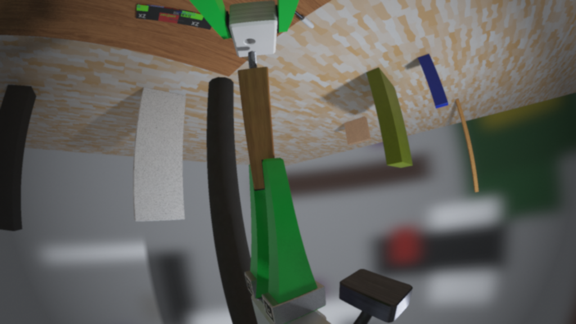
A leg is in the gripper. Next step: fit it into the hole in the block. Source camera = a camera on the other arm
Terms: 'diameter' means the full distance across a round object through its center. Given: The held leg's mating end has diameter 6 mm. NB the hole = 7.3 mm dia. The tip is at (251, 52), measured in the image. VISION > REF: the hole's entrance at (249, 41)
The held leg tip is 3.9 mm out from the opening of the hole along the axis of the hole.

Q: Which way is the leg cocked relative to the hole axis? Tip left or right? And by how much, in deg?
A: left, 1°

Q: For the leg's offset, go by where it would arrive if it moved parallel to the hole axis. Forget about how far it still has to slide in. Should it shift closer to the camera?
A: Yes

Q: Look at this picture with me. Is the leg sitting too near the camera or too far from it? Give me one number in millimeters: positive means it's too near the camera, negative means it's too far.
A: -9 mm

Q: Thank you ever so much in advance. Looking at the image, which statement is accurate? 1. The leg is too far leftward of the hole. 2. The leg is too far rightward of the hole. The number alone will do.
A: 2

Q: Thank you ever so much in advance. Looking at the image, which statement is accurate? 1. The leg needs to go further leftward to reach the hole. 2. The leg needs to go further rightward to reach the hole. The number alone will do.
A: 1
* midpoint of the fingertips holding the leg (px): (264, 160)
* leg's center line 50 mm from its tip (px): (257, 118)
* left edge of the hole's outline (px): (244, 42)
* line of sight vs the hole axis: 56°
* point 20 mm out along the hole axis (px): (250, 66)
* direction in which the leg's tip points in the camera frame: [-0.12, -0.99, 0.01]
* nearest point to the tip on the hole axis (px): (249, 46)
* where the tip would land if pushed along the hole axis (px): (251, 48)
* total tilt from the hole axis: 1°
